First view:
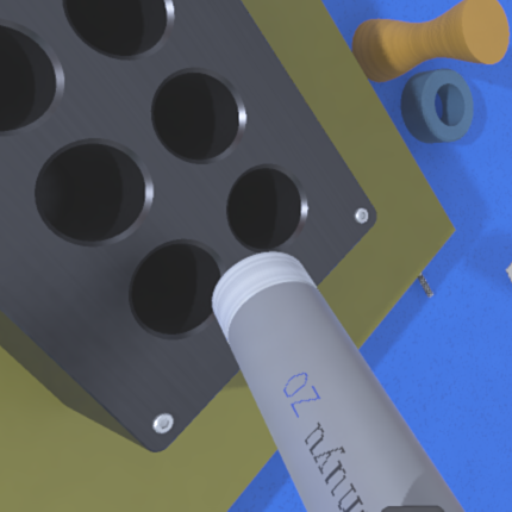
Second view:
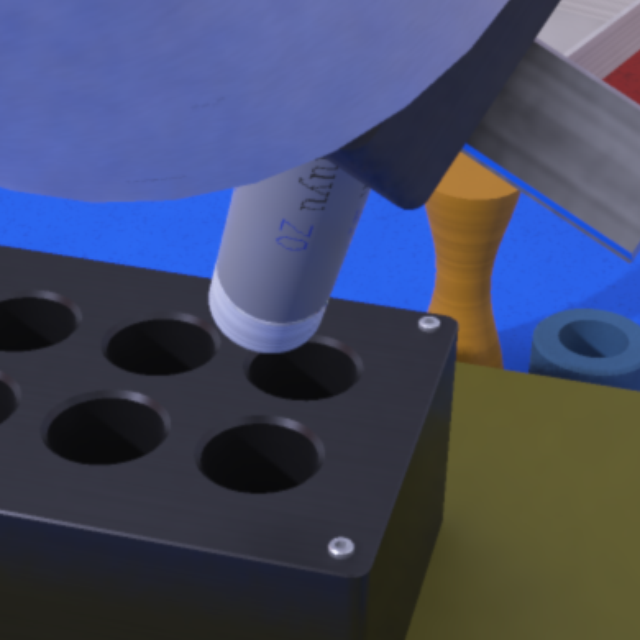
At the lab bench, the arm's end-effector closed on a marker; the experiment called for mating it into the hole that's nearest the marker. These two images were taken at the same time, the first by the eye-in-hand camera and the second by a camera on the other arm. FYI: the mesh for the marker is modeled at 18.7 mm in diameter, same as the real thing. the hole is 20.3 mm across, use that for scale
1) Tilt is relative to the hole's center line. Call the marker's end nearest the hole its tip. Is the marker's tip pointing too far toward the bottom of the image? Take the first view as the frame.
No

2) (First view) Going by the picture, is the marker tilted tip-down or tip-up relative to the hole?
tip-up

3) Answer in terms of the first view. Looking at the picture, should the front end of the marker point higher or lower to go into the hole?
lower

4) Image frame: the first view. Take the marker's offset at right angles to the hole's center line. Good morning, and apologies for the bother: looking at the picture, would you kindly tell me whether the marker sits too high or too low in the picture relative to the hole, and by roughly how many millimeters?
Too high, by 2.8 mm

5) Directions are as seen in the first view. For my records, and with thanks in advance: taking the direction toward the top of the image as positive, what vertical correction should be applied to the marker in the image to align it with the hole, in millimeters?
-2.8 mm

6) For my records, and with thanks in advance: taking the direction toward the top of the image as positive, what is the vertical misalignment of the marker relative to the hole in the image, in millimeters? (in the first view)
+2.8 mm

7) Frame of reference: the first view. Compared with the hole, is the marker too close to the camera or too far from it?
Too far
